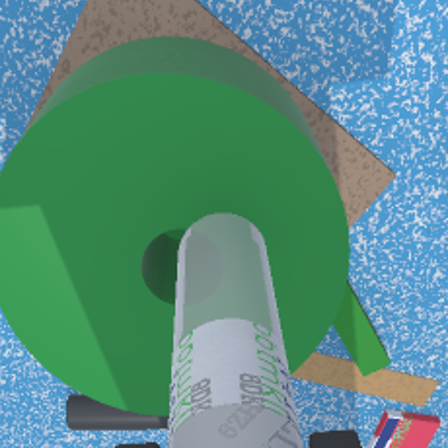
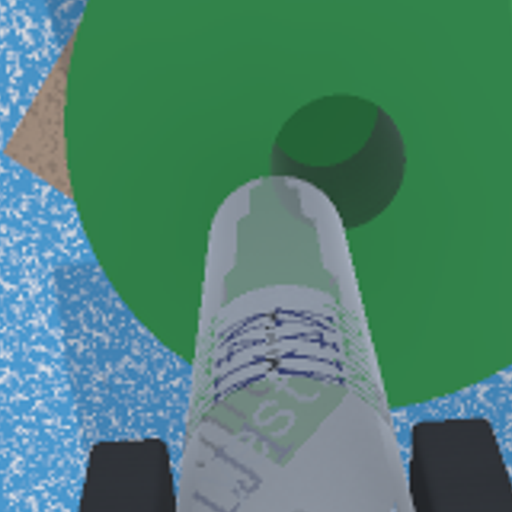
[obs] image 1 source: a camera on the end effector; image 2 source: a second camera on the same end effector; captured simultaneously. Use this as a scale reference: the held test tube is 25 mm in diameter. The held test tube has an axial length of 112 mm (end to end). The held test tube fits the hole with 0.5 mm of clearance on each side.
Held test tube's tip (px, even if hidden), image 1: [222, 255]
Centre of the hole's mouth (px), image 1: [182, 269]
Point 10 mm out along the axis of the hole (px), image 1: [181, 284]
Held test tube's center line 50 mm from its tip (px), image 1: [228, 353]
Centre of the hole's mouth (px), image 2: [337, 165]
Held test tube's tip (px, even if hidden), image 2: [276, 241]
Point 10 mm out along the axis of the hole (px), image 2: [341, 178]
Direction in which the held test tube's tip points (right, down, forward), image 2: [0.03, -0.50, 0.87]
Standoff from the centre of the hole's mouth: 13 mm
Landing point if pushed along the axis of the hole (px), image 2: [275, 220]
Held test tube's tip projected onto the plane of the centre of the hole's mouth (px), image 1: [220, 235]

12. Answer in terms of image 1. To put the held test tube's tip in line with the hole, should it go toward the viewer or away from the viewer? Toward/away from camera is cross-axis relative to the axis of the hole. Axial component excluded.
Away

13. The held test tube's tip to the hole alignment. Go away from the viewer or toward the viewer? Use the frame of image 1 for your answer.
Away

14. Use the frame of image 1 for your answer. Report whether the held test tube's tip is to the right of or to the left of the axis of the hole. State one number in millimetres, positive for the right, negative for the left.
+12

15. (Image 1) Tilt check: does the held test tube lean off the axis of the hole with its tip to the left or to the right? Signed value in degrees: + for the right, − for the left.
0

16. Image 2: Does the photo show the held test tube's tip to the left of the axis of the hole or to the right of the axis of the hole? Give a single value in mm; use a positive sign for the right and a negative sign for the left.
-14

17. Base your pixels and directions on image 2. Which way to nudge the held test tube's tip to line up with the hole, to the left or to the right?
Right

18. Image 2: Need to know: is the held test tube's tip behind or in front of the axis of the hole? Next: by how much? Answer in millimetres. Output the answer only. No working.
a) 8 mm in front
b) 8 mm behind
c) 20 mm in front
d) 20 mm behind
b

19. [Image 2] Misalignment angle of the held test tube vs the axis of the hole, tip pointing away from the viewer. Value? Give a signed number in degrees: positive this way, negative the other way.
0
